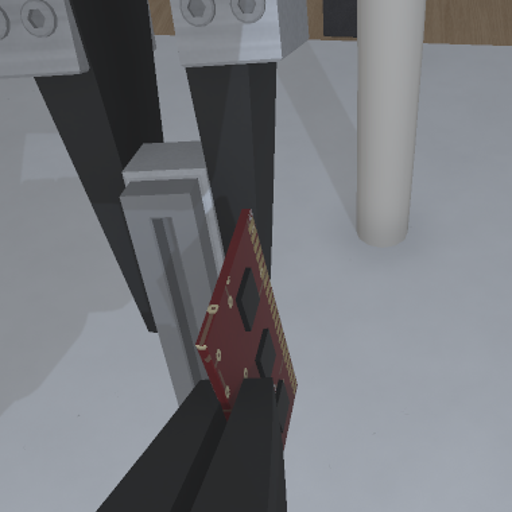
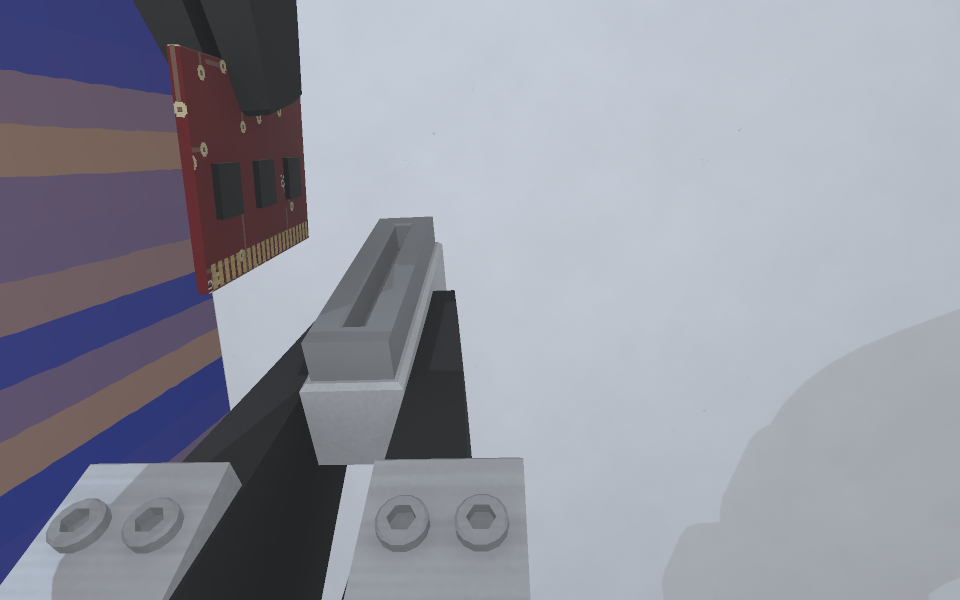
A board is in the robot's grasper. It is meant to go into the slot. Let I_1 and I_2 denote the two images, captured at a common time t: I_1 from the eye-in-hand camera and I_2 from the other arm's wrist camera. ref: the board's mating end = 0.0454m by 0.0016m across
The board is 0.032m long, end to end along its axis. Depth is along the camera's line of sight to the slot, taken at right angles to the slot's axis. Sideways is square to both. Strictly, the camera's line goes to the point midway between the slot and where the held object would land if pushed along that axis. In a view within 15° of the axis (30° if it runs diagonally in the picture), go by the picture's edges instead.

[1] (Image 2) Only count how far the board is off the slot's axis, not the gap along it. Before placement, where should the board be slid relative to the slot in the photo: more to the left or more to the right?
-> It should be slid more to the right.

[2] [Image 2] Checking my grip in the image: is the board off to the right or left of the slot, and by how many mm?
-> Left, 21 mm

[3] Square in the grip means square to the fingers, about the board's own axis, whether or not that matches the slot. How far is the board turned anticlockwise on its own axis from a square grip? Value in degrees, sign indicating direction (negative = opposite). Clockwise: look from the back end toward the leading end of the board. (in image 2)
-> 3

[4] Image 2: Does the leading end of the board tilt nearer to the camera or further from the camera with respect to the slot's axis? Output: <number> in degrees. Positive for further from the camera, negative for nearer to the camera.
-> -9

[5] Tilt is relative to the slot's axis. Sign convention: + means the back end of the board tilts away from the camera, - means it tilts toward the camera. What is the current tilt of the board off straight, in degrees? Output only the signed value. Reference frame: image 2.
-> +9

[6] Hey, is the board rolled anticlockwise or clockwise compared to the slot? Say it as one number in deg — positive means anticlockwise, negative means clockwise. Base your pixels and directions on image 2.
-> 3

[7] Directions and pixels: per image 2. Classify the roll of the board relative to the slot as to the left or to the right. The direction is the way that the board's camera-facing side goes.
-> Right

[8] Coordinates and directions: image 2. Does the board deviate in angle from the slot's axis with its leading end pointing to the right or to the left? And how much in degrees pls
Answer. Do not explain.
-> Left, 8°
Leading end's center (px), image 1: (273, 307)
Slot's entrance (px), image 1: (187, 326)
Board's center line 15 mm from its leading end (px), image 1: (258, 364)
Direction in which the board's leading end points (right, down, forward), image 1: [0.12, -0.78, 0.62]
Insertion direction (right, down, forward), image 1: [0.05, -0.64, 0.76]
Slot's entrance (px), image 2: (382, 264)
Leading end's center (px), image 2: (266, 259)
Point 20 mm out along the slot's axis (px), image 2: (367, 161)
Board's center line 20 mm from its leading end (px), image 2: (256, 146)
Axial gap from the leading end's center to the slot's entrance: 5 mm
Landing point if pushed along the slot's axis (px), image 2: (272, 282)
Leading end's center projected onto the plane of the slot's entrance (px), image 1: (276, 294)
